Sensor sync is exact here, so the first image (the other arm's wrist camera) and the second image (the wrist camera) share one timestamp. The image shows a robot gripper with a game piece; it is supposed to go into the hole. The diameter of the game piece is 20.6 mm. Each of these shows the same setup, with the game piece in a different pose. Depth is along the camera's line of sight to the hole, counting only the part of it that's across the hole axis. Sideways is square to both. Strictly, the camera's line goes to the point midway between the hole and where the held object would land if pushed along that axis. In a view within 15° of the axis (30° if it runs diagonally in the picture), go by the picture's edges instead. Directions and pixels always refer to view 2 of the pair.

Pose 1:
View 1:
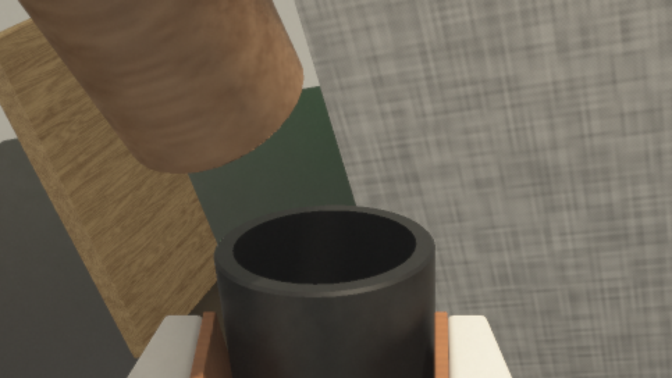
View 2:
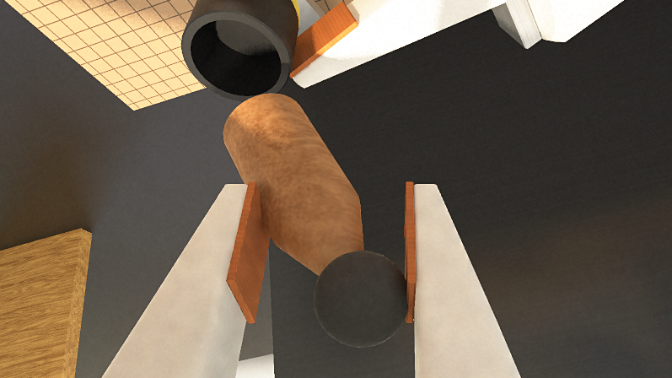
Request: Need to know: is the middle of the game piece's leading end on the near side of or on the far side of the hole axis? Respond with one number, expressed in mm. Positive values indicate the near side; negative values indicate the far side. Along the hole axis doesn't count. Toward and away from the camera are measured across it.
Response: -2.9
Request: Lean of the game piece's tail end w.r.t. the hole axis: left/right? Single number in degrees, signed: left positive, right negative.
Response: -26
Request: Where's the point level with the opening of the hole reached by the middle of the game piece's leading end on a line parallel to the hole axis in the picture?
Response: [274, 83]
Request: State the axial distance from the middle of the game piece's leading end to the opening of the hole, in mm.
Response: 17.5 mm

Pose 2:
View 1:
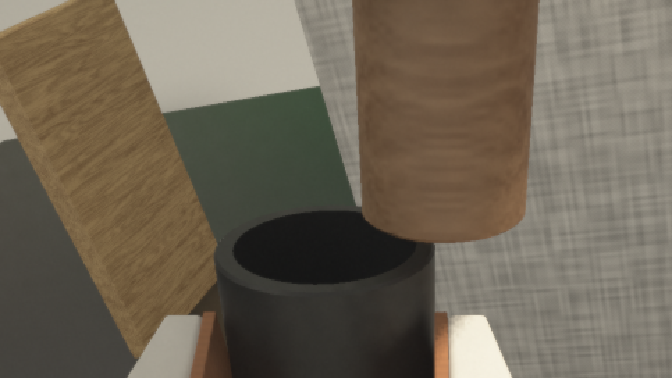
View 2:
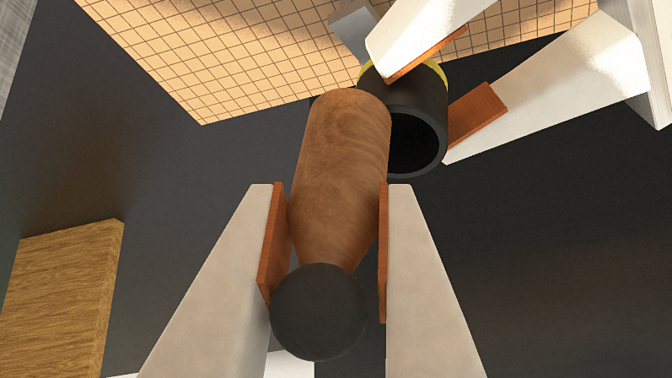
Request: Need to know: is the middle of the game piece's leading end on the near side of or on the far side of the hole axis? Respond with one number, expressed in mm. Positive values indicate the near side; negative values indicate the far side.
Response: 8.6
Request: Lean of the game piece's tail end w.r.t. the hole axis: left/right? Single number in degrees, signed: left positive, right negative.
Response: 0
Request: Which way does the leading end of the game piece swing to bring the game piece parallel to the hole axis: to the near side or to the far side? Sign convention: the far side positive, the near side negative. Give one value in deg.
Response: 0
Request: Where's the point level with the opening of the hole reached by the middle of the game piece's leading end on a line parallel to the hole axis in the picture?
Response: [351, 114]
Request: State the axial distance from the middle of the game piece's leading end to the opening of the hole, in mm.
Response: 2.2 mm

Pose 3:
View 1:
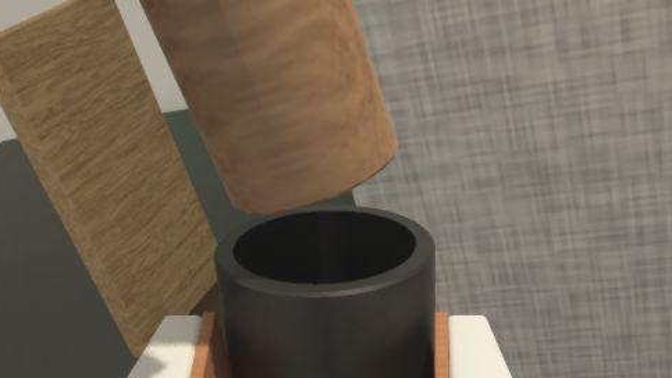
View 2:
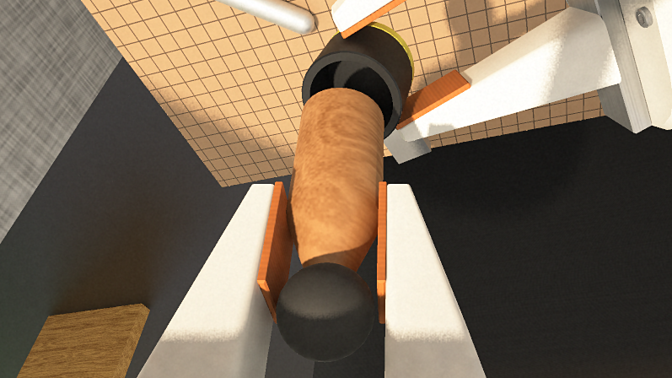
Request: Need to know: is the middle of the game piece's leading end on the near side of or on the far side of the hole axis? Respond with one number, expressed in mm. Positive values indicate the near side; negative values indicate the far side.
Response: -0.6
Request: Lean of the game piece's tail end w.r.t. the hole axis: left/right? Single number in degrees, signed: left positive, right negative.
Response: -15
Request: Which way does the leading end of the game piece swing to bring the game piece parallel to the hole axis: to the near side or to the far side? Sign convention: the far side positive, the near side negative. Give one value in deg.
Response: 8
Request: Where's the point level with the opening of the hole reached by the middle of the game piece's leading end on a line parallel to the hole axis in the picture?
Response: [351, 104]
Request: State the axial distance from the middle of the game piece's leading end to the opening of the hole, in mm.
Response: 8.6 mm

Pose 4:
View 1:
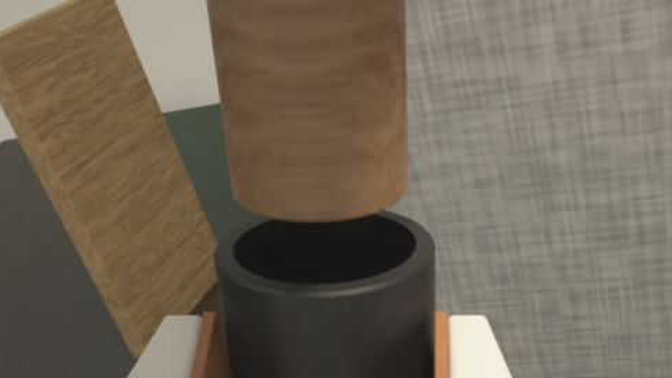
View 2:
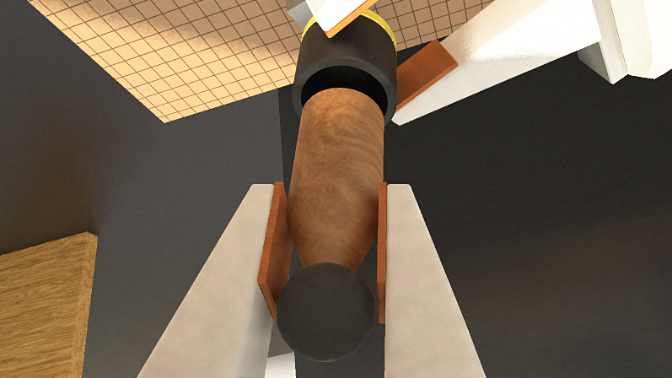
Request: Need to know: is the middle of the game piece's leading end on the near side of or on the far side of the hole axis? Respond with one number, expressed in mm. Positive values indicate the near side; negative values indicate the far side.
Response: 0.0
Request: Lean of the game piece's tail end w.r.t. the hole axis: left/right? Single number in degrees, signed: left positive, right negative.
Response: 0
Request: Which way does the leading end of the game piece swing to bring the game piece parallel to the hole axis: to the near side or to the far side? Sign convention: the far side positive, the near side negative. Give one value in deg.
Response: 0
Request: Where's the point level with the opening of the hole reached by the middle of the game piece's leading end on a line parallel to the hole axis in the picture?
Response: [344, 102]
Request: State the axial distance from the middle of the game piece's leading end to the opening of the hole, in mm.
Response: 6.7 mm

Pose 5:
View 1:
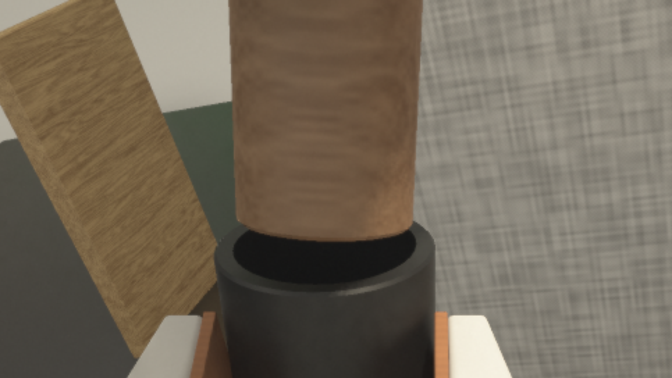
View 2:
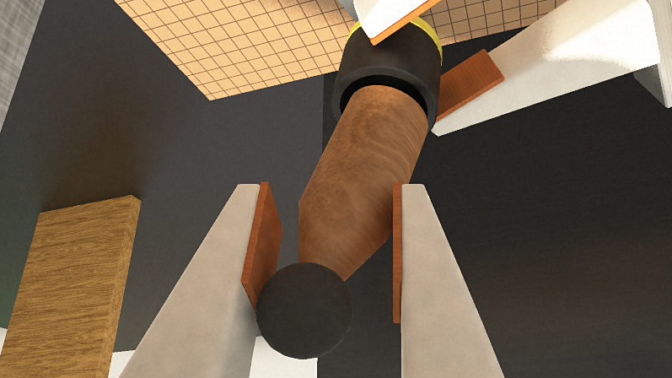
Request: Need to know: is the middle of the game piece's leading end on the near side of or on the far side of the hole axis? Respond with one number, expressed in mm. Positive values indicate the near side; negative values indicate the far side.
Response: 1.8
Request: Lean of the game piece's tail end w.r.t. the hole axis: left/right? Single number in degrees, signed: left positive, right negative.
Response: 10
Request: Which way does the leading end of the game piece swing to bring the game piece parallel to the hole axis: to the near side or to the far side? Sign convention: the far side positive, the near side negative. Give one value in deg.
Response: 4
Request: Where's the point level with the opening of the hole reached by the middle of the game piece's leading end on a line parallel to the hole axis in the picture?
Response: [390, 107]
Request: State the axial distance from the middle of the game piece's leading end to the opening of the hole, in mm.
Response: 3.7 mm

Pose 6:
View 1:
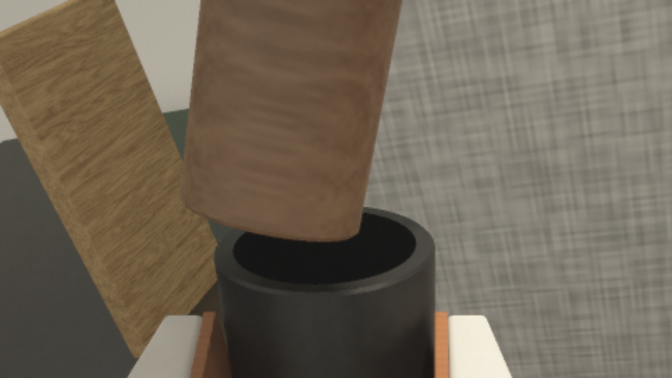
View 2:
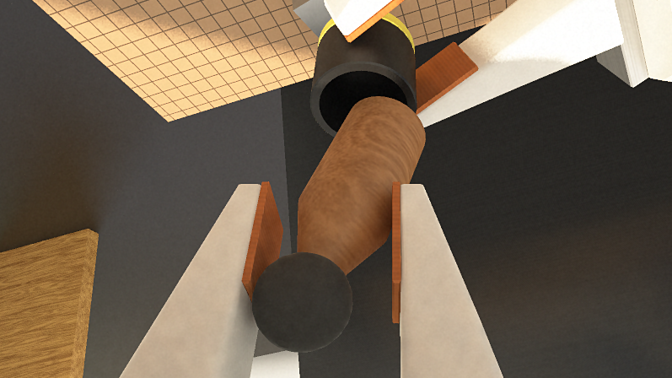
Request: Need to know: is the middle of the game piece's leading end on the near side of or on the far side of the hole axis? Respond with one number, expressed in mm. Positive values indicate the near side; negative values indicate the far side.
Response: -2.8
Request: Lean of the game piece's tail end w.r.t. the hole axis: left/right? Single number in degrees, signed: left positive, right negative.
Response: 17
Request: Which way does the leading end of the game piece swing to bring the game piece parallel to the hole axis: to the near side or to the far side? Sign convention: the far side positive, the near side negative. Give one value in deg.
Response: -4
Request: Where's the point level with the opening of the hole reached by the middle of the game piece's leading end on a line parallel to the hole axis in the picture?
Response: [386, 117]
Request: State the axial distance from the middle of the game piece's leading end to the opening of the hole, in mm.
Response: 4.9 mm
